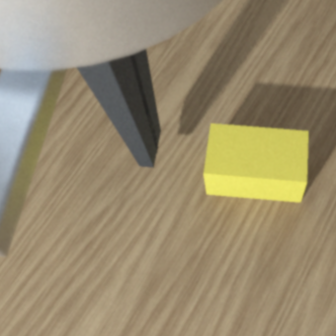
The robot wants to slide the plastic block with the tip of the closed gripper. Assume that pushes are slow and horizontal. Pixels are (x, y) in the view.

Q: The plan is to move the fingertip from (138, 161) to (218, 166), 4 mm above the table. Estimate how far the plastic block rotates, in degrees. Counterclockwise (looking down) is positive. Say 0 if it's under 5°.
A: 0
